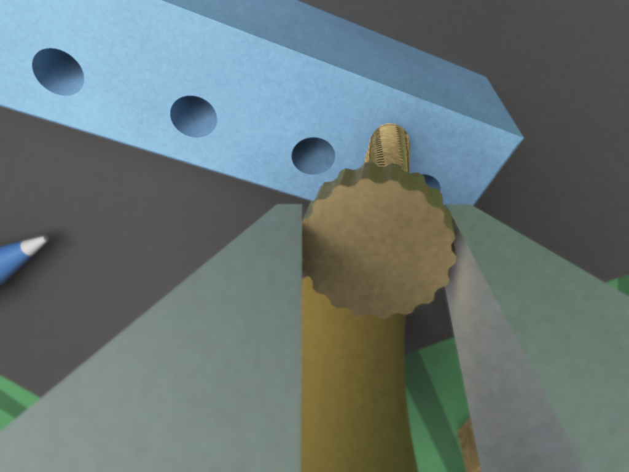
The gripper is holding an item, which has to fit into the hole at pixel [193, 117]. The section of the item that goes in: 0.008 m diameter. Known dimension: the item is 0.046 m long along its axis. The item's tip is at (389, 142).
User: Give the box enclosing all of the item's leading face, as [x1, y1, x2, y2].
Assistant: [370, 123, 409, 160]

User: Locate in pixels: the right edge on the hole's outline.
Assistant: (217, 118)

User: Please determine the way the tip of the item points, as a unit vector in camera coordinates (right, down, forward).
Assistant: [0.17, -0.45, 0.88]

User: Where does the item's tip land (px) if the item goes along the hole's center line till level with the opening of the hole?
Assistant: (389, 139)

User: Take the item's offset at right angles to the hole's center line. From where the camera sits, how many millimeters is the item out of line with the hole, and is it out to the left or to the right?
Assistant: 39 mm, to the right

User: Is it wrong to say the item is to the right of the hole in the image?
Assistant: No

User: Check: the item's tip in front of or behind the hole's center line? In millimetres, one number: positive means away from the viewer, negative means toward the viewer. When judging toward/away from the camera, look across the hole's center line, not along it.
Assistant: +3

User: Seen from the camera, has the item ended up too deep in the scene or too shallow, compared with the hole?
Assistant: Too deep

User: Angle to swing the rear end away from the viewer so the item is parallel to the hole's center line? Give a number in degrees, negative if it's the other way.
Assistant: +13

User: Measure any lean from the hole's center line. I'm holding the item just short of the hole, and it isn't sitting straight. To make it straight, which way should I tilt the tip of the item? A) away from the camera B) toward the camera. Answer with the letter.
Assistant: B

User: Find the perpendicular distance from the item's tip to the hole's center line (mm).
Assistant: 39 mm
